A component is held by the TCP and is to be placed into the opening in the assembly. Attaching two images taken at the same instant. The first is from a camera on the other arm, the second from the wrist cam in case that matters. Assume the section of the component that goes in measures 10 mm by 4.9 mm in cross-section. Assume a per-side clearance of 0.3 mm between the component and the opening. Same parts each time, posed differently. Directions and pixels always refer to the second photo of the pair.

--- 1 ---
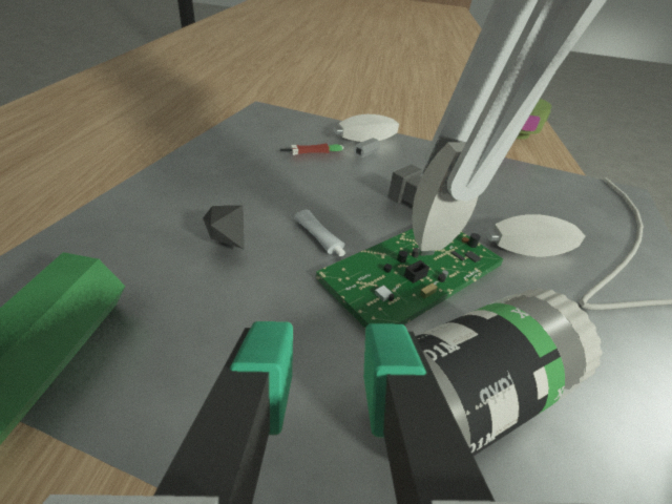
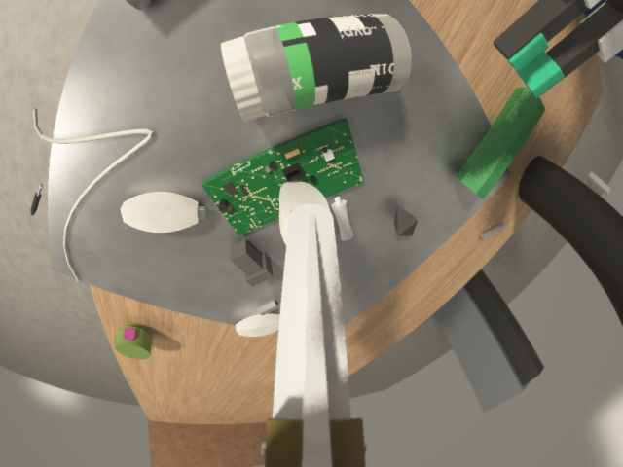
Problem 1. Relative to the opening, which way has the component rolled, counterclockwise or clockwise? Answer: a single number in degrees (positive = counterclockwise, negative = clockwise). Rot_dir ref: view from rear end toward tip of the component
-24
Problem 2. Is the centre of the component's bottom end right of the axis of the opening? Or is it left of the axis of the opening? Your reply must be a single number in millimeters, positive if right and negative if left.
-3.5
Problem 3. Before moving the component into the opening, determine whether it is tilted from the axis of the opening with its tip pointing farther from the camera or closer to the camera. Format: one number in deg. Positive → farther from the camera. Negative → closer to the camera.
3
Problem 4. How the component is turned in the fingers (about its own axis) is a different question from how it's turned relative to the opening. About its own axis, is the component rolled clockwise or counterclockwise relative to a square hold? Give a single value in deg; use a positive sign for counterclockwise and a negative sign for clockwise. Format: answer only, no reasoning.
-2
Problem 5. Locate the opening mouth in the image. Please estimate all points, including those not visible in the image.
(294, 175)
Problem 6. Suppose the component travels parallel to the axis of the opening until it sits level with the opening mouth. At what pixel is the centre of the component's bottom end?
(289, 176)
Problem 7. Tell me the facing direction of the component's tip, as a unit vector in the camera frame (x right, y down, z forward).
[-0.22, -0.63, 0.75]

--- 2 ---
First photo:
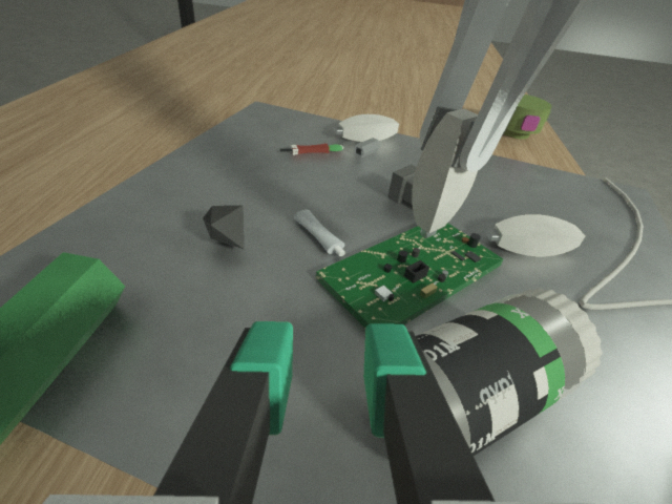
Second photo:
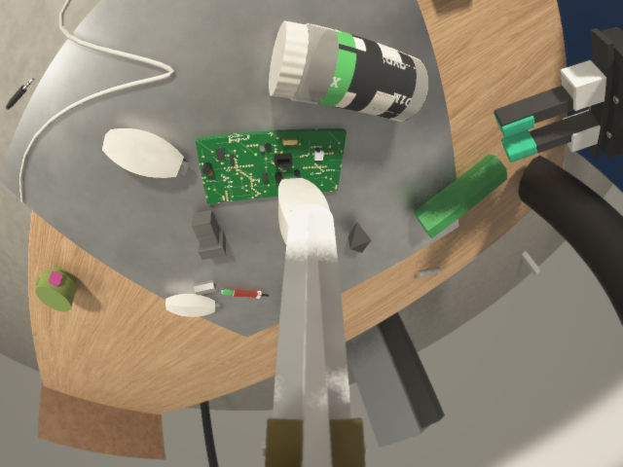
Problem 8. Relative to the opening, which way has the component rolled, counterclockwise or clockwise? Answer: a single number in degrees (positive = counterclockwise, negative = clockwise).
0
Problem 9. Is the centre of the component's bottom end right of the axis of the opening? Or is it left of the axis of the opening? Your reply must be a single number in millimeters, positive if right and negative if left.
0.0
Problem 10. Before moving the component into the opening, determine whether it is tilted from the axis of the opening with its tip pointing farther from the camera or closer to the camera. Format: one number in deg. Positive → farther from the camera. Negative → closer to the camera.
0
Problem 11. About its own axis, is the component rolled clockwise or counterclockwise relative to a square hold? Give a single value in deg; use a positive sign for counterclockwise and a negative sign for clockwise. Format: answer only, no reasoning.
0
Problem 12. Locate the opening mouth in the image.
(283, 162)
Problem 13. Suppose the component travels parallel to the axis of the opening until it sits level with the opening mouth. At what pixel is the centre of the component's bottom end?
(283, 162)
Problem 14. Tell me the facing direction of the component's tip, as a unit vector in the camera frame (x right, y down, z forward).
[-0.25, -0.68, 0.69]

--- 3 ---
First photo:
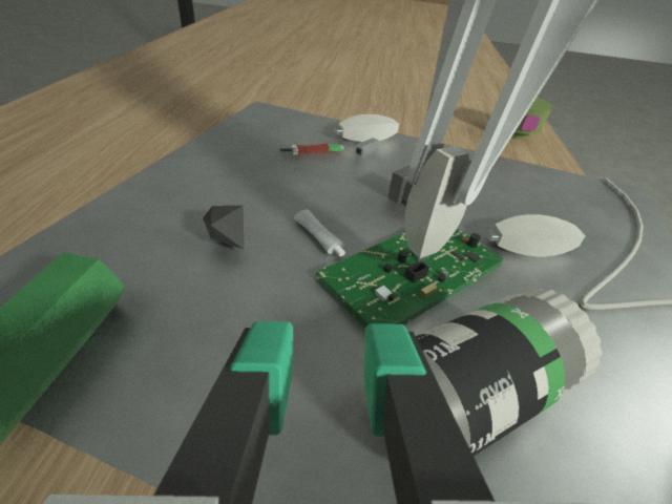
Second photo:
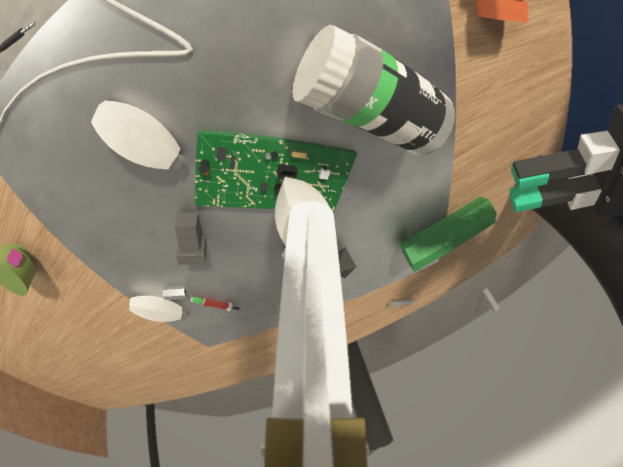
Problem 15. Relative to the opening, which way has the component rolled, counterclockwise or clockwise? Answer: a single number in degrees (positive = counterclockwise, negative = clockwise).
-7
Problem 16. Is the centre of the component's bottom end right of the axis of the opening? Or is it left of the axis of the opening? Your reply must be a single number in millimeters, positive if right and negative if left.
0.0
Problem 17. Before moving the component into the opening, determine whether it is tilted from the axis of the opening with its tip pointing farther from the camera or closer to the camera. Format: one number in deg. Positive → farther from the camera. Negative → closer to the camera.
0
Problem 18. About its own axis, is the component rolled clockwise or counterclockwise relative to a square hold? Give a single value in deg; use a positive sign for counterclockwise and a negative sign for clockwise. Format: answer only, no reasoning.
-19
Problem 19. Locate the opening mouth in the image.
(288, 174)
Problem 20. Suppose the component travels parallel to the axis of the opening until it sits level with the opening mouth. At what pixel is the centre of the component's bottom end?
(288, 174)
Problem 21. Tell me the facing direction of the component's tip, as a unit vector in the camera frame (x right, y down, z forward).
[-0.25, -0.68, 0.69]

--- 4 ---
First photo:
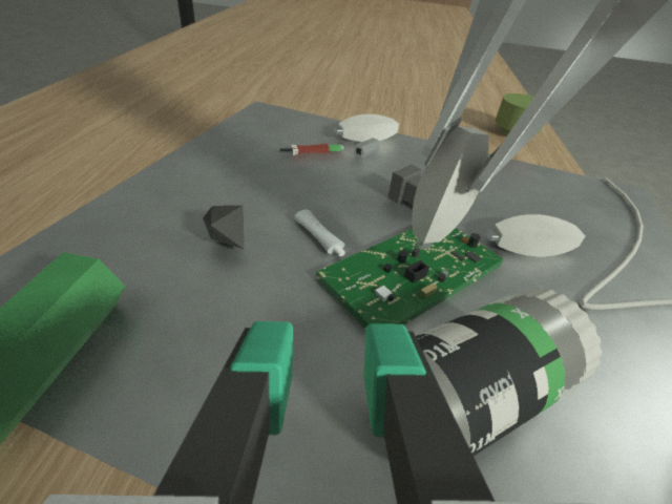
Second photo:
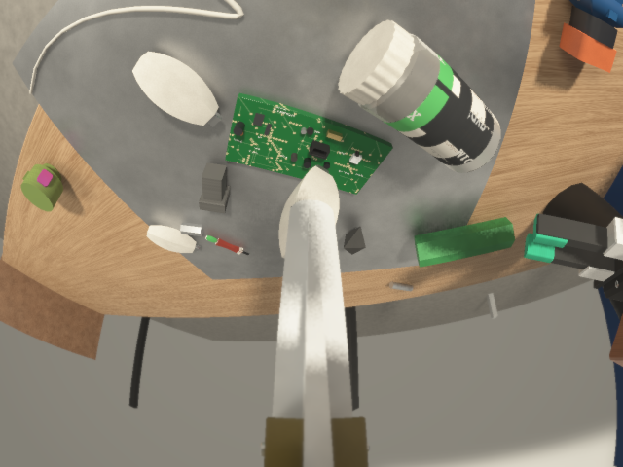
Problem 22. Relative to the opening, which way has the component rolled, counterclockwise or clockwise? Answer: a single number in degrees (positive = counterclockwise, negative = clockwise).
-9
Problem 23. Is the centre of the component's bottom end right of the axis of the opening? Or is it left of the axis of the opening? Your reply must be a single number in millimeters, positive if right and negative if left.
1.4
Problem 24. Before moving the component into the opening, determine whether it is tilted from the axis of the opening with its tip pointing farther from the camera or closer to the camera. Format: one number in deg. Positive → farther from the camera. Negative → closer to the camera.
5
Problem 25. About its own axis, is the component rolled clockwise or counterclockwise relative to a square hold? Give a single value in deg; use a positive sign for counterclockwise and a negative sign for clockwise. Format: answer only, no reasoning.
-29
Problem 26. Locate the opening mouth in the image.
(319, 152)
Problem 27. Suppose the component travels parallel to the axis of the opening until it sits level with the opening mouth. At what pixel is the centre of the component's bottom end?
(321, 153)
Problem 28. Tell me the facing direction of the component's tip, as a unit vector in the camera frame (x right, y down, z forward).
[0.20, -0.78, 0.59]

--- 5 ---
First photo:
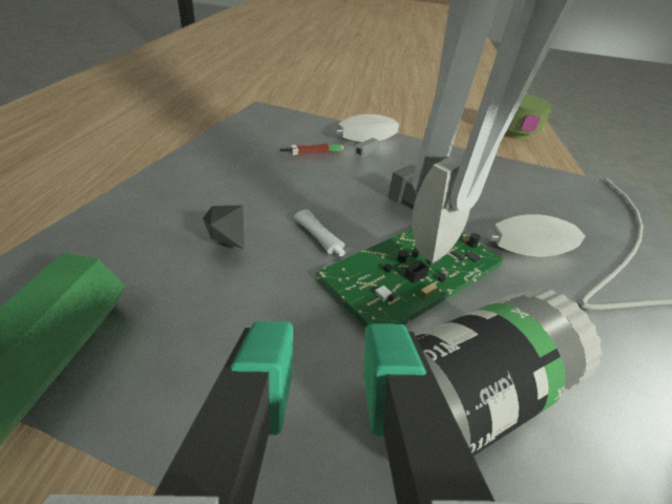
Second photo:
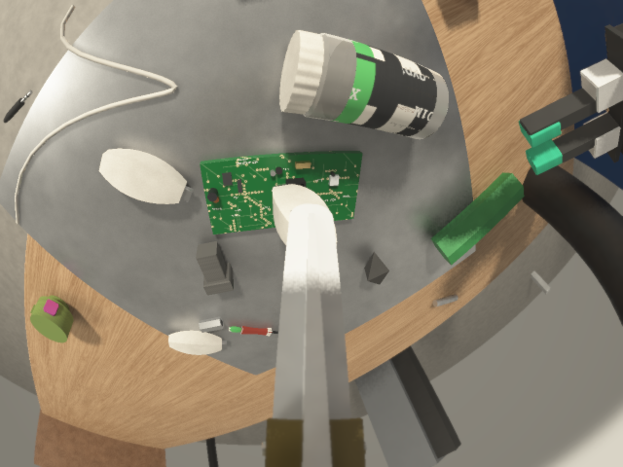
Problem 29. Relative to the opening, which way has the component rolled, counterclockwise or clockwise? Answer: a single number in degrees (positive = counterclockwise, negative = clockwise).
0
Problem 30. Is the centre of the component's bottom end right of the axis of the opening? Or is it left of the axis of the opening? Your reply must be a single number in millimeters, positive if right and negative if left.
-11.0
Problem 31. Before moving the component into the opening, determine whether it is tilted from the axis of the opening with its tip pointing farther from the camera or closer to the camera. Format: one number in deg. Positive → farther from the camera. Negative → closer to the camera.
-4
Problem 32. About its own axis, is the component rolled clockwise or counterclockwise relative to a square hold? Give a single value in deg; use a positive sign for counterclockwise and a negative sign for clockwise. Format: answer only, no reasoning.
-1
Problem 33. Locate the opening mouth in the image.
(296, 187)
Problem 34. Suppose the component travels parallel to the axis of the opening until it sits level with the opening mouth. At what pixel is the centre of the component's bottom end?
(279, 187)
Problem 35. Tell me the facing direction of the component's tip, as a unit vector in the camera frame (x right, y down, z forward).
[-0.39, -0.58, 0.72]

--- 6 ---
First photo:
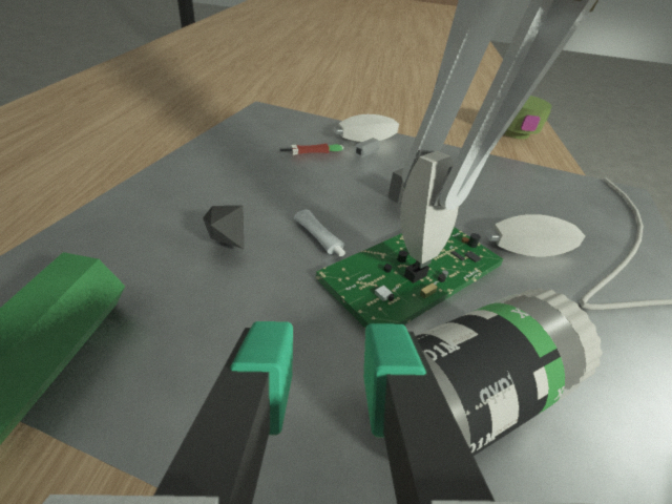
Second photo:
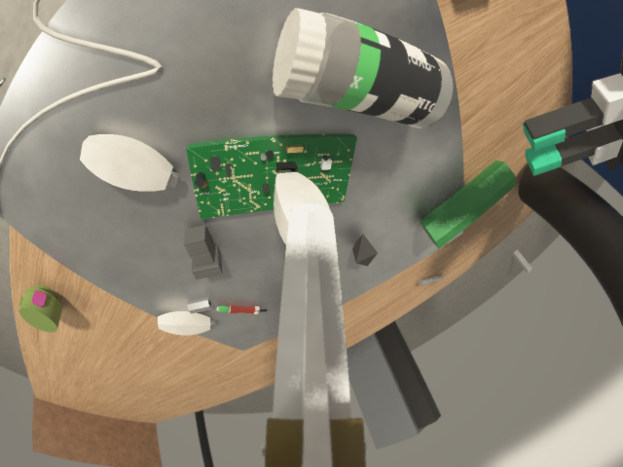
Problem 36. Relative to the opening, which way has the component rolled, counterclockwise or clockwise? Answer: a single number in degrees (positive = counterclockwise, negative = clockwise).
-3
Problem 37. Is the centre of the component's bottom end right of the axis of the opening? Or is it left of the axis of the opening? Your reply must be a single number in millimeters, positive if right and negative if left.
-2.9
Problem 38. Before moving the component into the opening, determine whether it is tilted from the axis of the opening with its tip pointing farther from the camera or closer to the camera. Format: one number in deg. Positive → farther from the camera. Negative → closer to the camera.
-8
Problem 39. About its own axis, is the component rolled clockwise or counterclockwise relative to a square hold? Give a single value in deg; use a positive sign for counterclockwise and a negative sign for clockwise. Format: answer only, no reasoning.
-4
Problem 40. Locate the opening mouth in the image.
(287, 172)
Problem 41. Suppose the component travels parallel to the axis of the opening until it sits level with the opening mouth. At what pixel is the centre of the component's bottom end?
(283, 171)
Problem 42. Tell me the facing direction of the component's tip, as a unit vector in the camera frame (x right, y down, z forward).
[-0.33, -0.76, 0.56]
